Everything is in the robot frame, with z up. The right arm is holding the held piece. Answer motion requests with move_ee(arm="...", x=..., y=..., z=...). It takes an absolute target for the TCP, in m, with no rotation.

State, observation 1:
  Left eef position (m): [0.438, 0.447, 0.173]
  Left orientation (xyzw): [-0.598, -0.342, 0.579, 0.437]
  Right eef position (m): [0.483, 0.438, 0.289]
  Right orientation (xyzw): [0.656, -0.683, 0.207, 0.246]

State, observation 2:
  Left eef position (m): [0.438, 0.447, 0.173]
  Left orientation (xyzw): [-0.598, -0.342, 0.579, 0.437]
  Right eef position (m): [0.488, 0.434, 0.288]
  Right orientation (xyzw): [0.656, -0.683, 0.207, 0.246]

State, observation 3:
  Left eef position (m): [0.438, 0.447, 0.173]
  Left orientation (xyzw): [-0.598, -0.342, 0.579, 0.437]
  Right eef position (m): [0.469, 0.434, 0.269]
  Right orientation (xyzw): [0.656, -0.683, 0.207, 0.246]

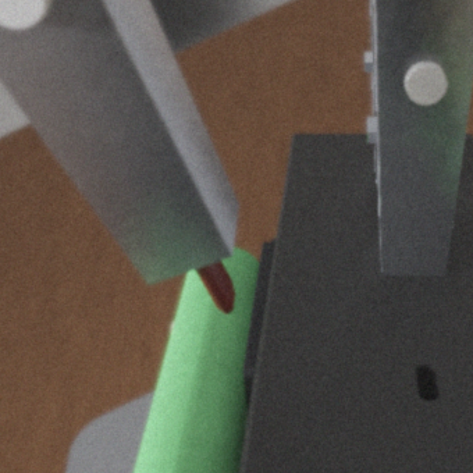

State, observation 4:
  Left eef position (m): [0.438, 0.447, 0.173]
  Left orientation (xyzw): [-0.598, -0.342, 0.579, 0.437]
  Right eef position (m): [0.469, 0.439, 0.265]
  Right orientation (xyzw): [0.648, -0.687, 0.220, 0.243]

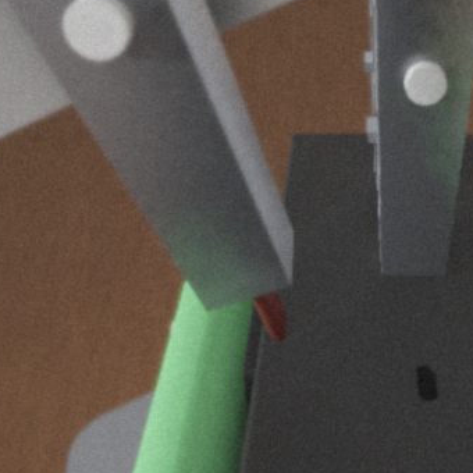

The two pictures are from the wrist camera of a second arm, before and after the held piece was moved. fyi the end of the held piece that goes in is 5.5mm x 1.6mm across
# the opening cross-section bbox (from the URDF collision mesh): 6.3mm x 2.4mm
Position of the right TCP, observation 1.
[0.483, 0.438, 0.289]
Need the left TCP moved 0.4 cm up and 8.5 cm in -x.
move_ee(arm="left", x=0.353, y=0.447, z=0.177)
